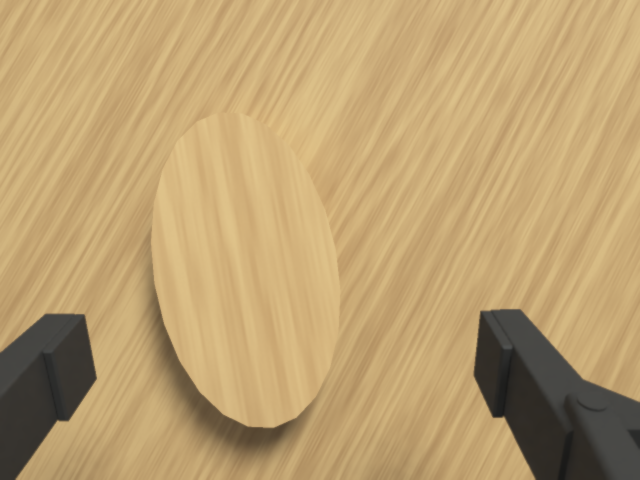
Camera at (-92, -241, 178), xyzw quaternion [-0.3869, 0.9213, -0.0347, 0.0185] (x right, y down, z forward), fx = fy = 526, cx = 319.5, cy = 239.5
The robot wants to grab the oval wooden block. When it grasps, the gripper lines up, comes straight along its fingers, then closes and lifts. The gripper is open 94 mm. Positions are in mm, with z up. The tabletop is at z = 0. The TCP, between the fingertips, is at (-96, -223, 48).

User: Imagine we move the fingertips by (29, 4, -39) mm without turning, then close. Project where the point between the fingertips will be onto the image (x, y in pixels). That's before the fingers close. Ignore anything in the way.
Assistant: (222, 274)

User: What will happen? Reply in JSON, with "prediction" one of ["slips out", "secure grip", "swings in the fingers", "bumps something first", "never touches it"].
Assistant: {"prediction": "secure grip"}
